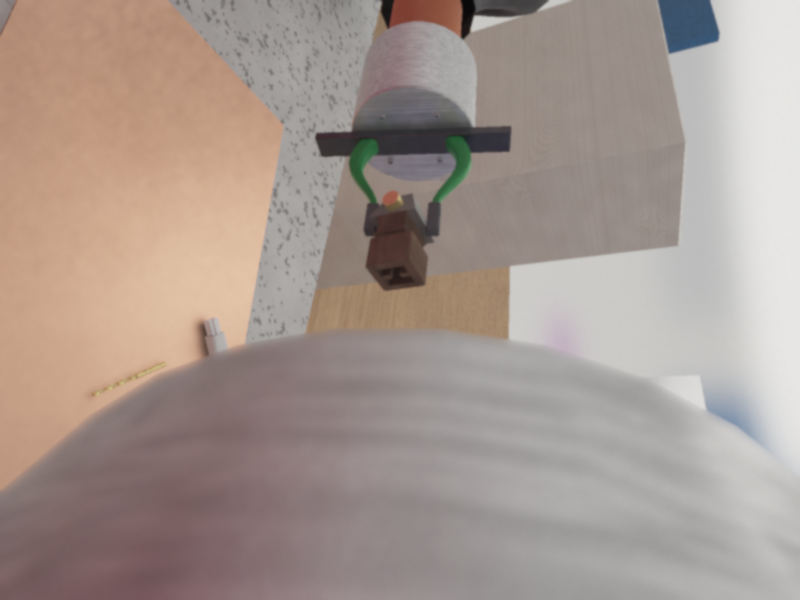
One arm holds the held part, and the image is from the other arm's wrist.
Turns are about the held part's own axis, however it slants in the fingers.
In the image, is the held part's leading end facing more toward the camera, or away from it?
toward

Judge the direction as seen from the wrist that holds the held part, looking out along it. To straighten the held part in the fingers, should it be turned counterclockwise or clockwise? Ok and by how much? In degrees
counterclockwise, 15.7°
